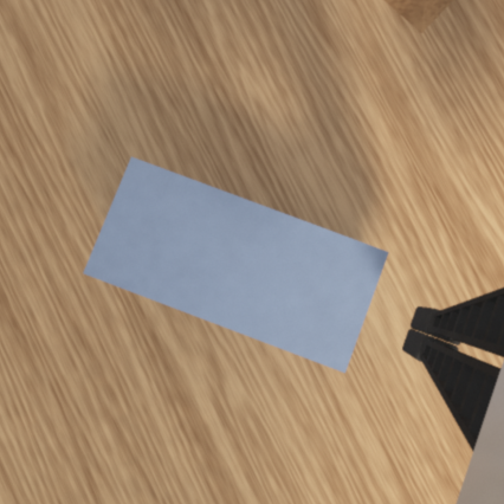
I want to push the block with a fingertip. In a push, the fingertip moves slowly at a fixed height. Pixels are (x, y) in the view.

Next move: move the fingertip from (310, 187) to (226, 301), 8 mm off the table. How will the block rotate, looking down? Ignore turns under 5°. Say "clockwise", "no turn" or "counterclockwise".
no turn
